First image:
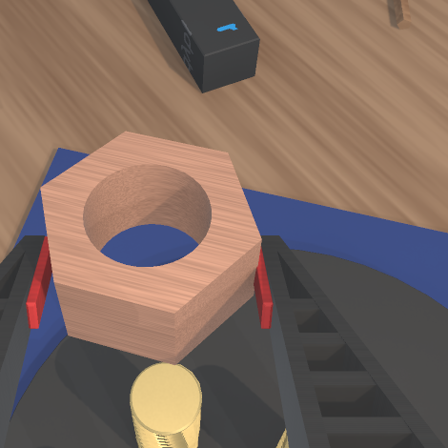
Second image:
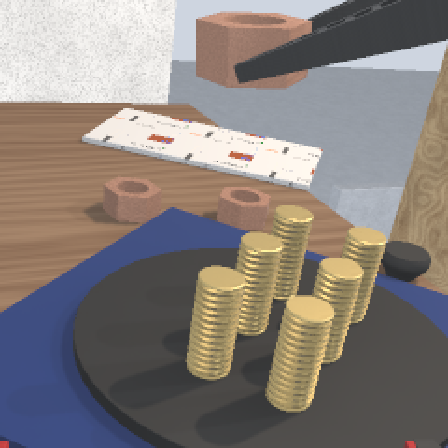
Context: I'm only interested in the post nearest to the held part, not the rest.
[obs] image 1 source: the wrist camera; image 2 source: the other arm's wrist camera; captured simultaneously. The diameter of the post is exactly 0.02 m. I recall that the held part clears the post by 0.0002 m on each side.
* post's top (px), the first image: (165, 396)
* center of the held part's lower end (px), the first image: (151, 270)
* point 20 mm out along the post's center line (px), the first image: (164, 372)
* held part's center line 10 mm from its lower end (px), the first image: (149, 238)
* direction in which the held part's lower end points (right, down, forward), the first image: [0.01, 0.65, 0.76]
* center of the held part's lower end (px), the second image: (251, 77)
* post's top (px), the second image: (221, 276)
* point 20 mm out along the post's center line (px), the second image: (229, 230)
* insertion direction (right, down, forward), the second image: [-0.14, 0.81, 0.58]
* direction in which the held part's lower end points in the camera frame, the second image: [-0.03, 0.82, 0.57]
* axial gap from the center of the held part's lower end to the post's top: 75 mm
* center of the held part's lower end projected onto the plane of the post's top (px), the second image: (220, 278)
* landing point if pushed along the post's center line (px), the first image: (159, 396)
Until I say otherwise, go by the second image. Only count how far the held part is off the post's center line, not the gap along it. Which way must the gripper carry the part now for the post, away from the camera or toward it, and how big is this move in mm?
Away from the camera, 2 mm.
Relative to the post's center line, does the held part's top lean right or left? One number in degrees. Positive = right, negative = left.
-6
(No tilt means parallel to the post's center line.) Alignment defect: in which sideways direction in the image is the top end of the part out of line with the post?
Left
